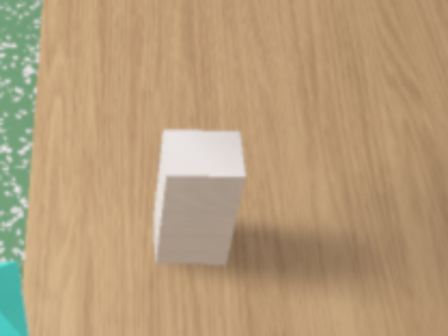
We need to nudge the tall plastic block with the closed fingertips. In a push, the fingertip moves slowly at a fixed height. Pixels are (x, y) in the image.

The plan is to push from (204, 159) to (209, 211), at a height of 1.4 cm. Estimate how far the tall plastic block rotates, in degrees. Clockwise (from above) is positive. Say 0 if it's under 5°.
15
